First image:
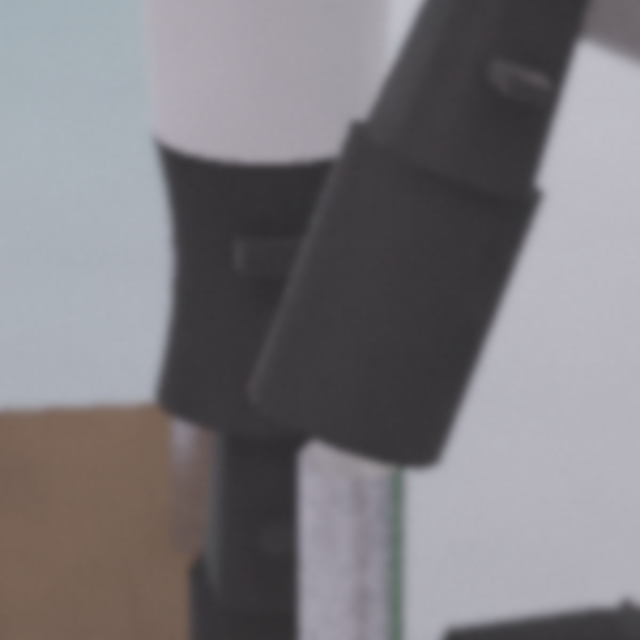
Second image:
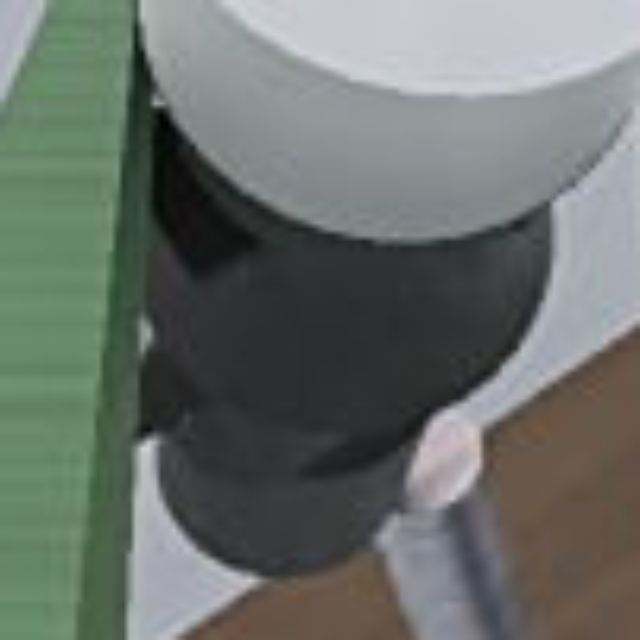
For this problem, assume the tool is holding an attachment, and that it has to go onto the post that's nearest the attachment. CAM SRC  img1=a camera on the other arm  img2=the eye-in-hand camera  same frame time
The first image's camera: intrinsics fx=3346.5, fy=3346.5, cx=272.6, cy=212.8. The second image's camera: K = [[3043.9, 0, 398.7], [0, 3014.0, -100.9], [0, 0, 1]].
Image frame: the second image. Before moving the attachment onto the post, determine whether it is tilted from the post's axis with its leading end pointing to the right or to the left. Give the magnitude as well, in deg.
Left, 11°
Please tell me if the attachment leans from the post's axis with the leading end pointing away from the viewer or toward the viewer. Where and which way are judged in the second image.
Away
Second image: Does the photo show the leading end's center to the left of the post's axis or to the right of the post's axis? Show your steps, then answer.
Leading end at [280, 456], post at [416, 455]
Gap along the axis ≈ 5.1 mm
Pushed straight on, it lands at [298, 501]
Its miss has a component of 126.4 px to the left
Scale that way ≈ 17.65 px/mm
Offset = 126.4 / 17.65 = 7.2 mm
Answer: Left
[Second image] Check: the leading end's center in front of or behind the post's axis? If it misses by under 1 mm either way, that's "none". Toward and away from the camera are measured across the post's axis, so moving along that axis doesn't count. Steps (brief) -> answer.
The second image: leading end at [280, 456], post at [416, 455]
The first image: leading end at [343, 428], post at [354, 456]
Let g be the gap along the axis, d the offset away from the second image's camera, and s the offset to the right in the second image
s ≈ -7.2 mm
In the second image it looks 2.4 mm out along the axis: 0.53 g + 0.85 d + 0.03 s = 2.4
In the first image it looks 1.9 mm out along the axis: 0.92 g + 0.05 d + 0.39 s = 1.9
Solving: g = 5.1 mm, d = -0.1 mm
Answer: none
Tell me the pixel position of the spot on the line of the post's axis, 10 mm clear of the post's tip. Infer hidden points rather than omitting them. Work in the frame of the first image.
[356, 324]
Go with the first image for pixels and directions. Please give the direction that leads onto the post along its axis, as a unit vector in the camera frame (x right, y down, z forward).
[0.00, 0.95, 0.33]
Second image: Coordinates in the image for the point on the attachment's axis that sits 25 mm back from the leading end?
[317, 310]
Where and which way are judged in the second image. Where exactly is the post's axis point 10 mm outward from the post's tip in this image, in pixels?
[384, 362]
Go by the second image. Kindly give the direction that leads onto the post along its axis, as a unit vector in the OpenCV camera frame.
[0.18, 0.65, 0.74]
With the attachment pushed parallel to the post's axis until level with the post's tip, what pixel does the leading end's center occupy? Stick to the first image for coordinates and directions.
[343, 497]
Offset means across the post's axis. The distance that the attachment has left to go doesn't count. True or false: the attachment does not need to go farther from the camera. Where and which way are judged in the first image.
False
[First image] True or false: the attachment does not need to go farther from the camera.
False
